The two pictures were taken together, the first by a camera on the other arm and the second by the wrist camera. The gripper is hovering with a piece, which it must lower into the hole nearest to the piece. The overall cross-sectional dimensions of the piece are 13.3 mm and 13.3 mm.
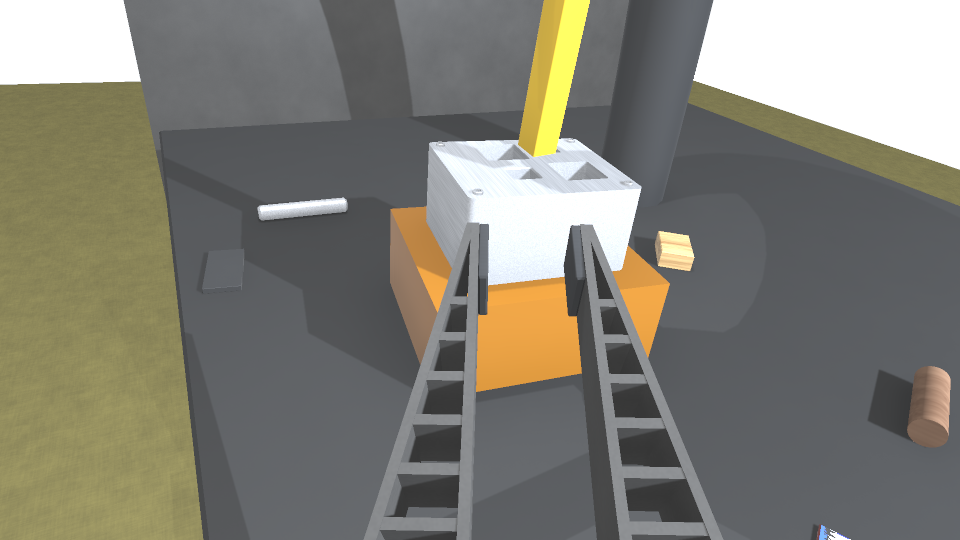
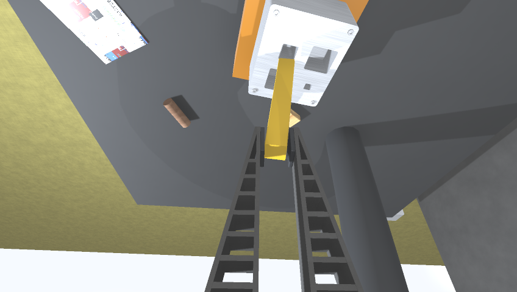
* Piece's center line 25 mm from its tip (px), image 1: (547, 97)

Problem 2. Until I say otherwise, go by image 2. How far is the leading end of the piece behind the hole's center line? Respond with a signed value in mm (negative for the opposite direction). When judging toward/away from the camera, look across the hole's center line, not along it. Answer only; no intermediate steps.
3.6

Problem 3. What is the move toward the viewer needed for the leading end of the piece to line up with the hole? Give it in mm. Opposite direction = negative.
3.6
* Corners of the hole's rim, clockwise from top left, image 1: (504, 168), (530, 167), (541, 177), (515, 179)
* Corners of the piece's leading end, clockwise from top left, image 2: (278, 57), (295, 59), (293, 73), (277, 72)
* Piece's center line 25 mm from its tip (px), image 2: (283, 83)
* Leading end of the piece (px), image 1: (536, 148)
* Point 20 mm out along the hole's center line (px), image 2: (290, 66)

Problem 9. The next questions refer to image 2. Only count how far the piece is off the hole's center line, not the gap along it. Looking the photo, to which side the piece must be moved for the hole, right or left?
Right

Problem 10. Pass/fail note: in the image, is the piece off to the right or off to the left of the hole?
Off to the left

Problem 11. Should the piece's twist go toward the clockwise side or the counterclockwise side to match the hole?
clockwise

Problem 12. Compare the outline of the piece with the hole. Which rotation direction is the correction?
Clockwise

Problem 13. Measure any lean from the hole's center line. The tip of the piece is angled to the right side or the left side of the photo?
It is angled to the right side.

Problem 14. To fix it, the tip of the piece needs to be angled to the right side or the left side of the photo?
It needs to be angled to the left side.
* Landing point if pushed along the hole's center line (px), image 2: (285, 57)
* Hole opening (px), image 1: (523, 173)
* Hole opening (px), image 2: (288, 53)
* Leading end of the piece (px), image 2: (286, 65)
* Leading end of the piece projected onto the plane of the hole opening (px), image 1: (533, 173)

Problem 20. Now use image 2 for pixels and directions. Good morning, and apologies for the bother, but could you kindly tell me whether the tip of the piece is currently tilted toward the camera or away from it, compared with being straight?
Away

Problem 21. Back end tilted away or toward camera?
toward
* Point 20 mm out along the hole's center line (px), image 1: (528, 132)

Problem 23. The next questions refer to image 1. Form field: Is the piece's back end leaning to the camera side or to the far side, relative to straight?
The back end leans 7° to the camera side.

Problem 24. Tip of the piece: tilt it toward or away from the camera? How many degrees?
Toward, 7°
